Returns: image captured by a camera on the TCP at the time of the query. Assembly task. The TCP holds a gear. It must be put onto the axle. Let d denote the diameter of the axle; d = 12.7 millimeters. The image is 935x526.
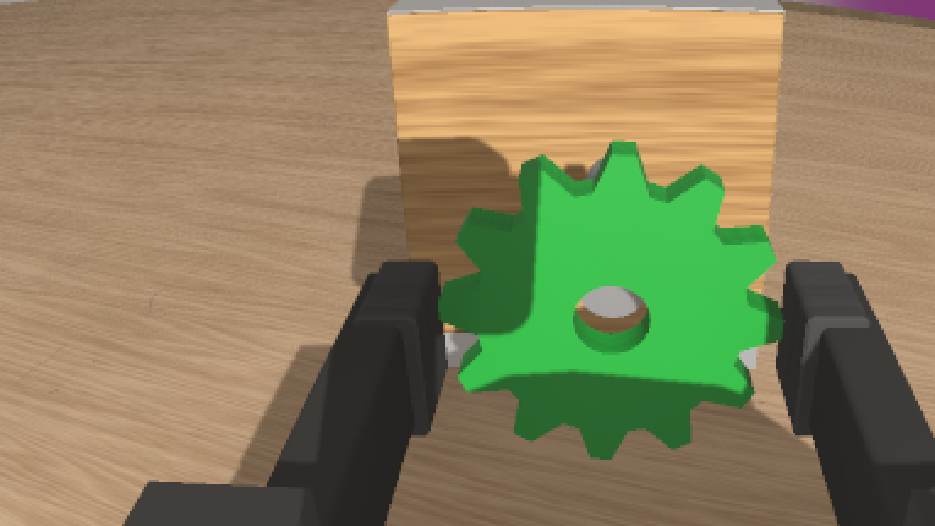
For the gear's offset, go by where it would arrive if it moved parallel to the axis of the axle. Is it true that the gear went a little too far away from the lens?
Yes
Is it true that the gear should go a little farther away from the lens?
No
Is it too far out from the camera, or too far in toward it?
Too far out from the camera, 1.4 mm.
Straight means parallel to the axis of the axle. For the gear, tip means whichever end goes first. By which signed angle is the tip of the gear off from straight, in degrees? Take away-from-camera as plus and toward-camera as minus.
+2°
